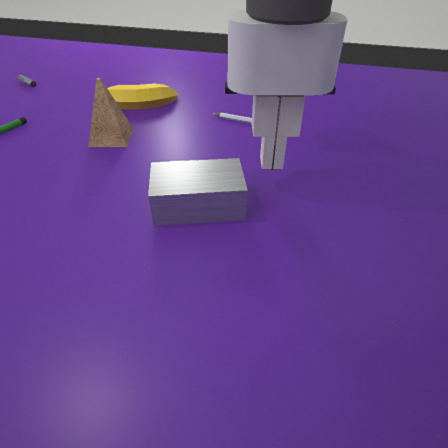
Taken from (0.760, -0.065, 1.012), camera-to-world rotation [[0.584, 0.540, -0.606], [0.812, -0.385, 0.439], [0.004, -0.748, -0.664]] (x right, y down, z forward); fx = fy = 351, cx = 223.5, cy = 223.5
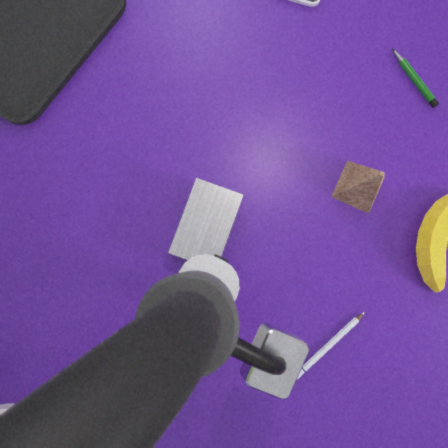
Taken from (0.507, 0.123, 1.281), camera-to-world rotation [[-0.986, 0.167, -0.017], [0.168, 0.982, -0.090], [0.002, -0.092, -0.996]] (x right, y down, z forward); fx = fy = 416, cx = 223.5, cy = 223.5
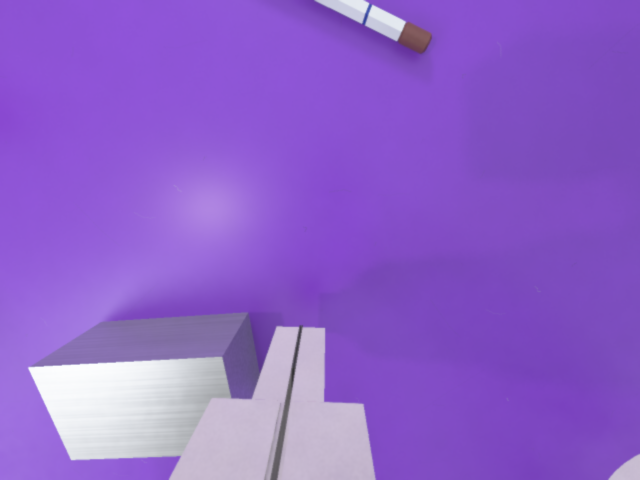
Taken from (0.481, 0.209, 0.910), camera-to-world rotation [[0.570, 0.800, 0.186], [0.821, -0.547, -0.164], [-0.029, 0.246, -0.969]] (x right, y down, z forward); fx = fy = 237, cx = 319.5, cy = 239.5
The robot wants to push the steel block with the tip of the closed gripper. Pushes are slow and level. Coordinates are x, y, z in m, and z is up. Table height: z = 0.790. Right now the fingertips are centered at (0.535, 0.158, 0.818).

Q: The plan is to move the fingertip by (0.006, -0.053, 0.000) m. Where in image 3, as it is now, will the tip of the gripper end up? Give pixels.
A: (221, 406)

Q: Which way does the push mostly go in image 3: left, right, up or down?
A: left

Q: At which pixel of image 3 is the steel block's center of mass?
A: (165, 381)

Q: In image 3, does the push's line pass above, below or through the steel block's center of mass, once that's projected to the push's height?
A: Below it

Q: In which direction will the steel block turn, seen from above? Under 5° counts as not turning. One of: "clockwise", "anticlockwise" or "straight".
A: clockwise

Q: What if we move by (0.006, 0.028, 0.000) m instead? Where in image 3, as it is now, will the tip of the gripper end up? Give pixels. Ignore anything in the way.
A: (362, 327)

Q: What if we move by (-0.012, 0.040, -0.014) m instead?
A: (358, 269)

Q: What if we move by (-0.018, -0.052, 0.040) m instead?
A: (118, 476)
